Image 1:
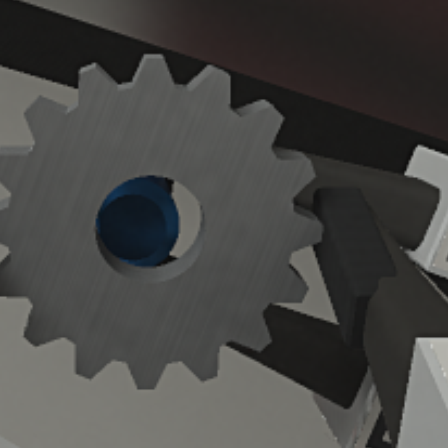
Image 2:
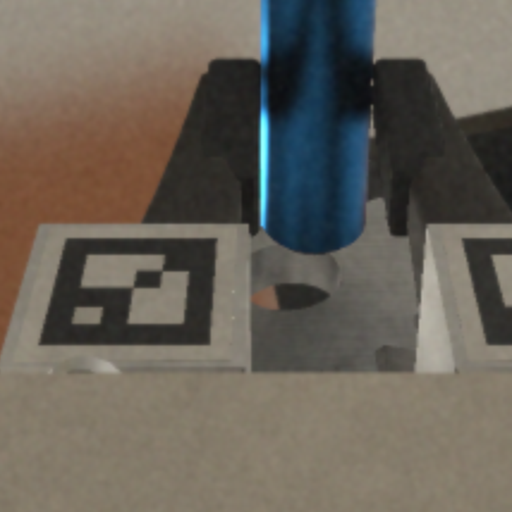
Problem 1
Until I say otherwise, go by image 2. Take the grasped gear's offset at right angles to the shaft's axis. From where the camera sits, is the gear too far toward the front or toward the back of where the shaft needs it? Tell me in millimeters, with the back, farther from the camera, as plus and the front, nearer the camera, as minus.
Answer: -1.0 mm
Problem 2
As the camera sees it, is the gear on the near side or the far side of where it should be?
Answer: the near side
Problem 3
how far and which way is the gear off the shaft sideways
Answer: 3.2 mm left
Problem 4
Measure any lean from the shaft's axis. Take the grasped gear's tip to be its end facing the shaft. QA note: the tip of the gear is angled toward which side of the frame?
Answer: Left
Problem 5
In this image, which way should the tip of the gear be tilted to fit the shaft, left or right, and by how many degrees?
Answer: Right, 3 degrees
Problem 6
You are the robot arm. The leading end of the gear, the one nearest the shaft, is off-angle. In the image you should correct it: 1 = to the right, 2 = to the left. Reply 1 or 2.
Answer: 1
